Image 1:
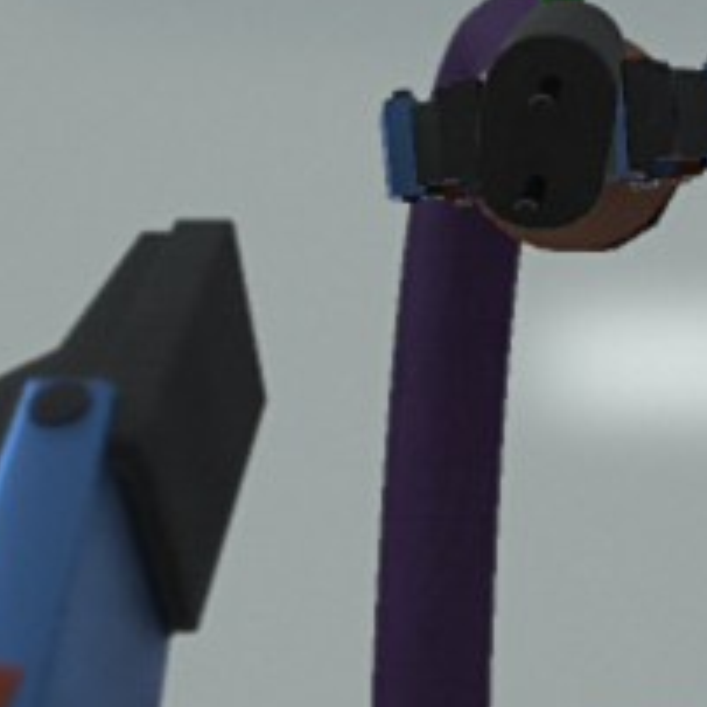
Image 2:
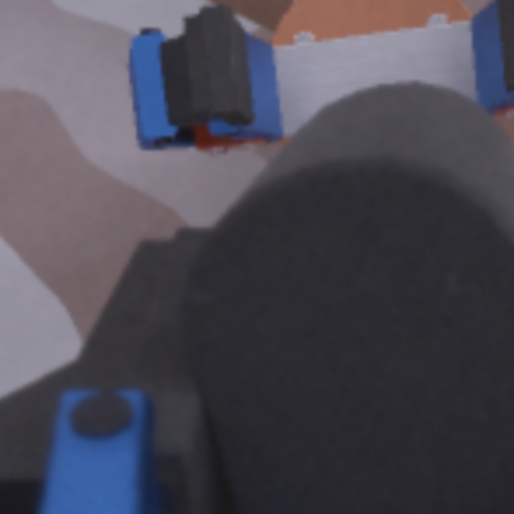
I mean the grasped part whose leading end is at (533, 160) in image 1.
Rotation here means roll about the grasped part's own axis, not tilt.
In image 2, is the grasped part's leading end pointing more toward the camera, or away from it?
away
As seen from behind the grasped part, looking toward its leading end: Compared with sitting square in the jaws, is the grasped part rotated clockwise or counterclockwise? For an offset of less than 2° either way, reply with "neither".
counterclockwise
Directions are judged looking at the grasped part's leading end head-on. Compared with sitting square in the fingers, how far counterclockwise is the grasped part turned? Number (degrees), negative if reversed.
-14
